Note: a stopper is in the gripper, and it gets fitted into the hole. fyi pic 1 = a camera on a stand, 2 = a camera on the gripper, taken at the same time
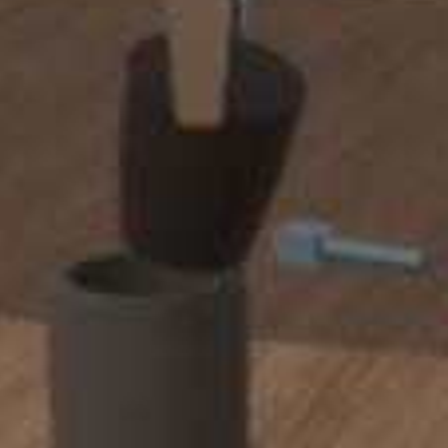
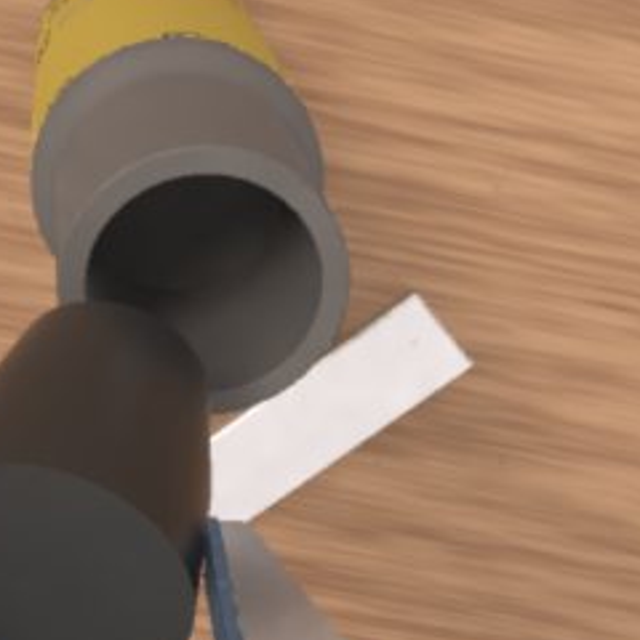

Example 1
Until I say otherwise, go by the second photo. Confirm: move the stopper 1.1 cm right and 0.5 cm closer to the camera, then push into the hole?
Not yet. Tilt the stopper's tail end 16° right and 9° closer to the camera, pivoting on its leading end. Then make that move, and slide it straight in.
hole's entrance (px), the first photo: (146, 273)
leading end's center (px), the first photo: (185, 236)
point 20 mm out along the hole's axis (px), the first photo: (144, 149)
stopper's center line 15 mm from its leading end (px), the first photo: (201, 151)
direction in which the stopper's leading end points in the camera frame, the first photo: [-0.15, 0.85, 0.50]
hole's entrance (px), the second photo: (203, 286)
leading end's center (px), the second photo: (109, 383)
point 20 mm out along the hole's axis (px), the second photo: (225, 370)
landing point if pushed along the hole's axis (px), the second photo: (106, 345)
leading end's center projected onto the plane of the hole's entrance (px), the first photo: (185, 292)
